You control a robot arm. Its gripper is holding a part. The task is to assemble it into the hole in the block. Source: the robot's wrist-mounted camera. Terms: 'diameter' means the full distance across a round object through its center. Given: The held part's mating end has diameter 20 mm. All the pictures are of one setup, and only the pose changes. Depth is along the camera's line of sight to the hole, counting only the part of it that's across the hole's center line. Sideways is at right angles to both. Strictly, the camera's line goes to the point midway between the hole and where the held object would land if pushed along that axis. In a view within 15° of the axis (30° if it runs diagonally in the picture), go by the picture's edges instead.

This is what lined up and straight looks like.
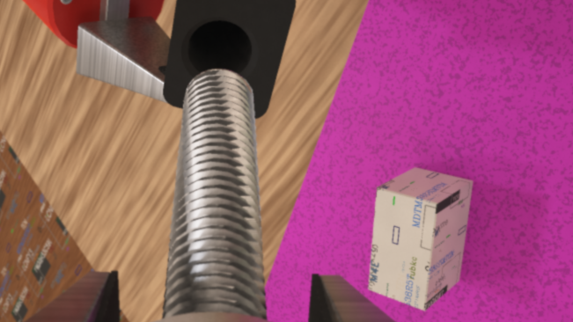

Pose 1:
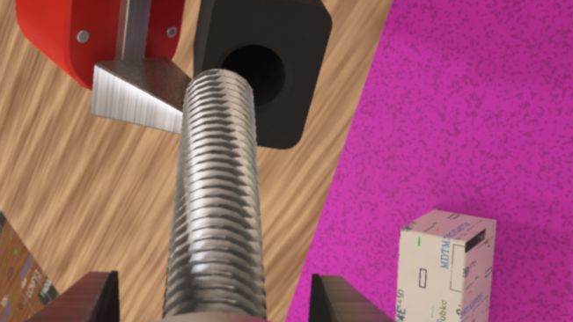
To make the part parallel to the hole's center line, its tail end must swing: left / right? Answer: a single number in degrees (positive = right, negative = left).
3
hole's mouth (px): [252, 79]
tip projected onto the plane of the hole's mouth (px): [217, 76]

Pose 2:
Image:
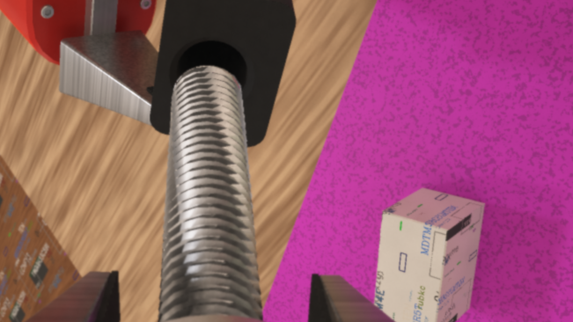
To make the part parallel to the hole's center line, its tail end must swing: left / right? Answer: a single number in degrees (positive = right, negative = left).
-2
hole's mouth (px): [212, 76]
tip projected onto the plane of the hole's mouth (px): [207, 83]

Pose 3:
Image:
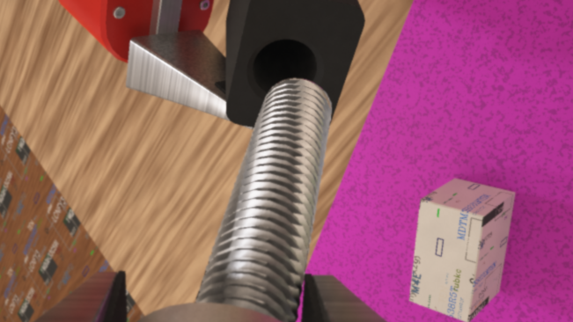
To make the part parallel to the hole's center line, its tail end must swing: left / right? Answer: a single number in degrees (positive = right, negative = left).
12
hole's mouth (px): [285, 71]
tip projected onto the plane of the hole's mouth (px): [290, 65]

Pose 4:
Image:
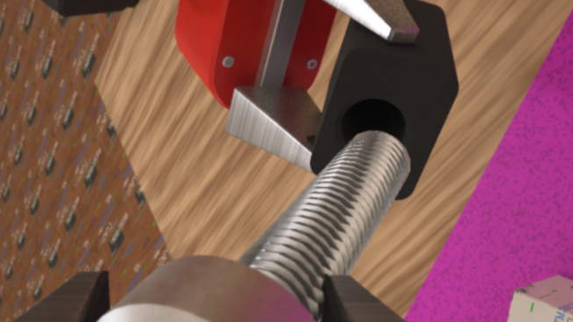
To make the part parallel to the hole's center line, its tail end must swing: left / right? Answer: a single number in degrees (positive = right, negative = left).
13
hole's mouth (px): [372, 130]
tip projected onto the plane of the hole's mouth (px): [379, 126]

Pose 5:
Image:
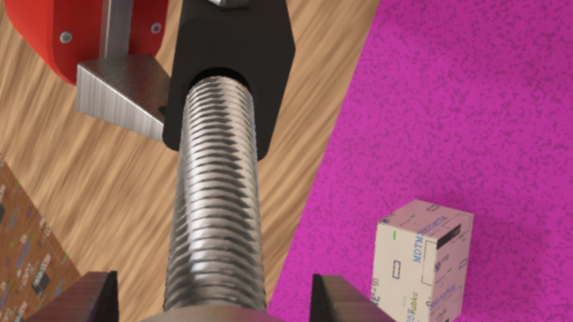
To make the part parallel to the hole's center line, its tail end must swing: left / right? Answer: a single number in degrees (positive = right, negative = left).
0
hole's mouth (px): [219, 98]
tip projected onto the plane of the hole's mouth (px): [219, 75]

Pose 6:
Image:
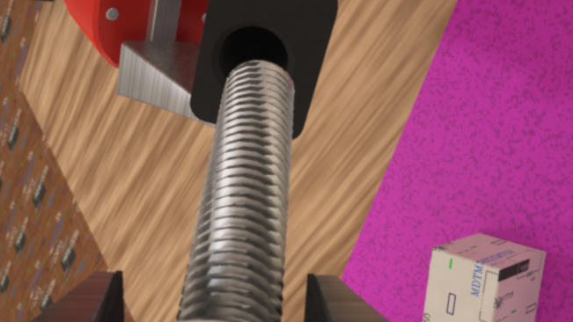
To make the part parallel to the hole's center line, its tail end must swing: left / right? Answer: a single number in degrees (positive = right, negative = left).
-5
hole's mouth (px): [252, 62]
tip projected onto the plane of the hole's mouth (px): [263, 74]

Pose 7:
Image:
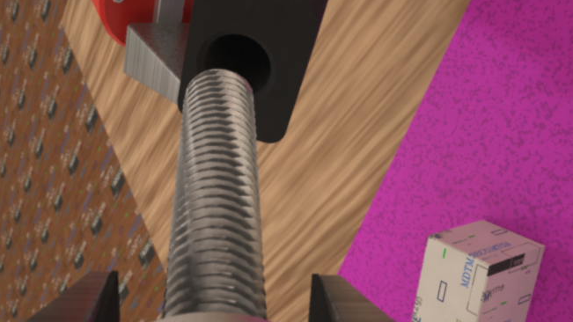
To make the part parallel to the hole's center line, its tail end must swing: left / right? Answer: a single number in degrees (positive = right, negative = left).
-13
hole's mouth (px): [235, 69]
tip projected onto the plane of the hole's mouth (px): [230, 75]
